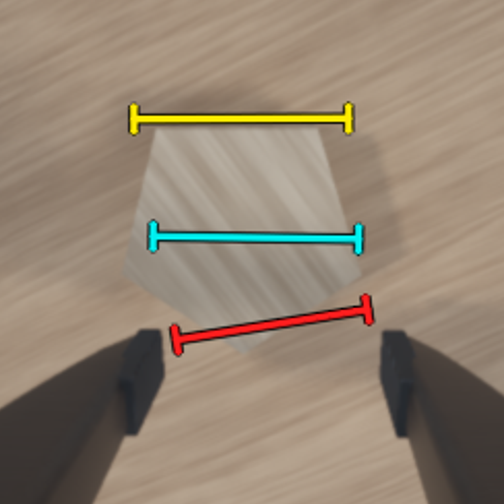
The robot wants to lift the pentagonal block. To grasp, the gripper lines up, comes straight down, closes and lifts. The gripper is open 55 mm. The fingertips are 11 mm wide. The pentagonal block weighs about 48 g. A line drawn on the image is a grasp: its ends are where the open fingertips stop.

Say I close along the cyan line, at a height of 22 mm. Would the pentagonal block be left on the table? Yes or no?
Yes
